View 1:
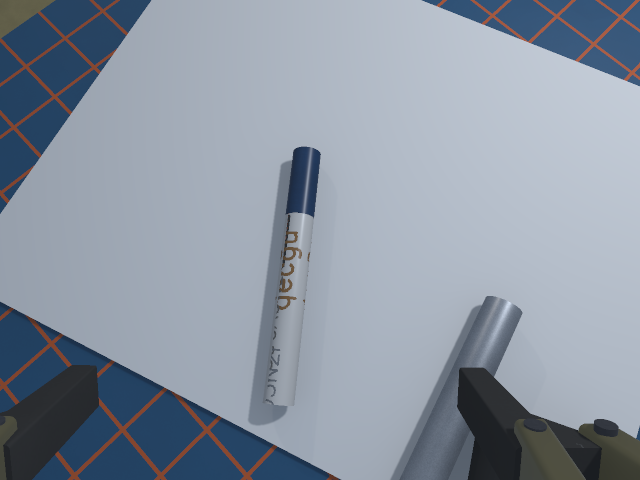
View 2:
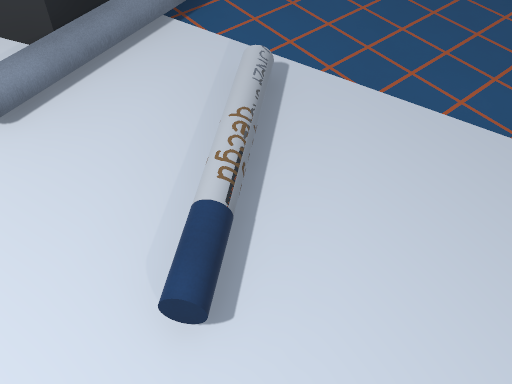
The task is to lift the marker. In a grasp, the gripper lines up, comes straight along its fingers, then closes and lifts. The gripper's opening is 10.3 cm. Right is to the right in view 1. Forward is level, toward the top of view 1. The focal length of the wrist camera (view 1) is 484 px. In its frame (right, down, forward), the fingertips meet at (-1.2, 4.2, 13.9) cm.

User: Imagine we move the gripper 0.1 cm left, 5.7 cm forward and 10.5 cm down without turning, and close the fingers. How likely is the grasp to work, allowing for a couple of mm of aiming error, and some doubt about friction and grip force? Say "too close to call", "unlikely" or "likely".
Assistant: too close to call

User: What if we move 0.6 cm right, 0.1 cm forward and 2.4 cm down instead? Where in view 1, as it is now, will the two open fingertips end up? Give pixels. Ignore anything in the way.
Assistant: (146, 381) and (455, 382)

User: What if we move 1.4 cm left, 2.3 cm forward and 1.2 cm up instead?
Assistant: (38, 298) and (414, 301)

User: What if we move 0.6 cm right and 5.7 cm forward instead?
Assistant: (140, 199) and (463, 203)

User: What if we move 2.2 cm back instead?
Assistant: (87, 471) and (464, 473)

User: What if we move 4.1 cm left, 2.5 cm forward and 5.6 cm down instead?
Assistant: (63, 319) and (315, 321)

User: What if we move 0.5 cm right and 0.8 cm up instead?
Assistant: (103, 386) and (484, 388)

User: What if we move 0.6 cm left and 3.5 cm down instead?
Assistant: (123, 385) and (414, 386)

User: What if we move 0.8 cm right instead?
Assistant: (125, 386) and (485, 388)
